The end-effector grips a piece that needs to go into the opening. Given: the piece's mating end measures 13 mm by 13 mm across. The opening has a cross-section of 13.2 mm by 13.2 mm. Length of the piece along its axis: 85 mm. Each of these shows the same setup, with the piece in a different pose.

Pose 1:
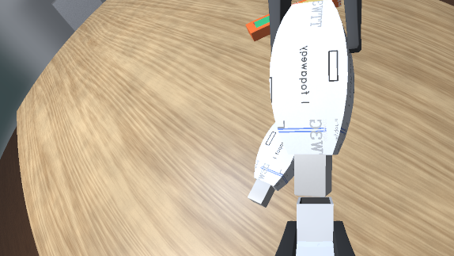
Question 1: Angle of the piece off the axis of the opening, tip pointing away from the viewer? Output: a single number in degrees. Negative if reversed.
-1
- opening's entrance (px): x=314, y=200

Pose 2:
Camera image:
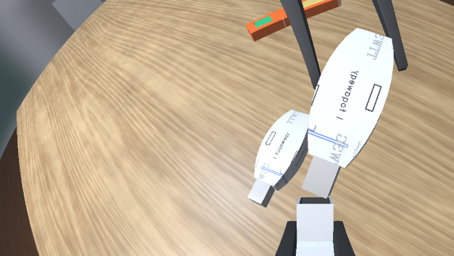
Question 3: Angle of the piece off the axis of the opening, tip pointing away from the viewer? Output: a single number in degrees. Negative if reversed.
1
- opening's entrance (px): x=314, y=200

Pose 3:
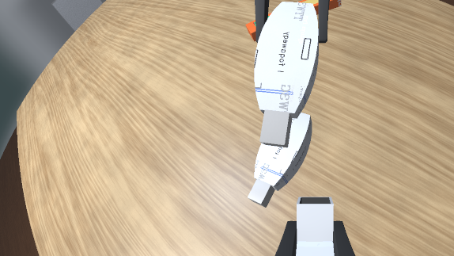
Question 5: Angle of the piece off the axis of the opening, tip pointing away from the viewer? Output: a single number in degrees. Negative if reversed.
-5
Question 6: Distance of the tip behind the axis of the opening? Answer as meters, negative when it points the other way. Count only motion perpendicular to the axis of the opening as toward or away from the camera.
0.0168
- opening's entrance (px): x=314, y=200
